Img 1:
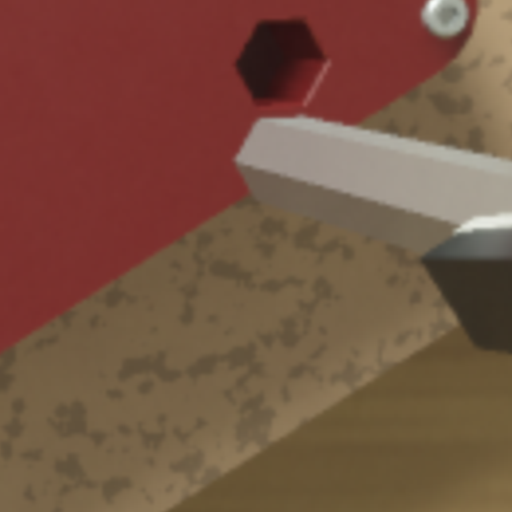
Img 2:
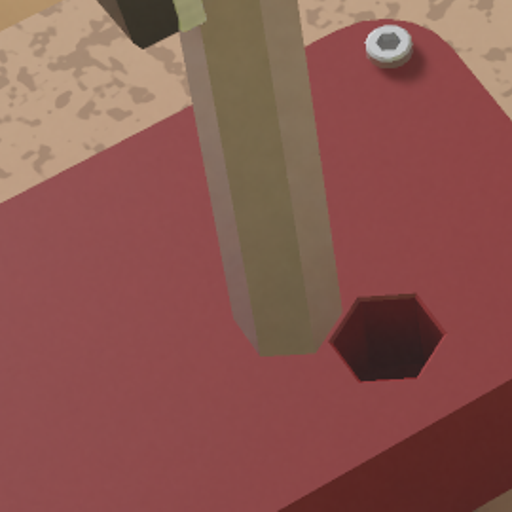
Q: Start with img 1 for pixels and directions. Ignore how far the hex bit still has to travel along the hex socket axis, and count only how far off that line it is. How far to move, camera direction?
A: 6 mm away from the camera.

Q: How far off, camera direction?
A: 6 mm too close to the camera.

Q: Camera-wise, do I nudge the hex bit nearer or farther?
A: farther

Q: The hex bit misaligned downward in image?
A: Yes

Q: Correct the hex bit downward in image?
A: No

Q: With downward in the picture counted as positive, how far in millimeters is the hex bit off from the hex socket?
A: +10 mm
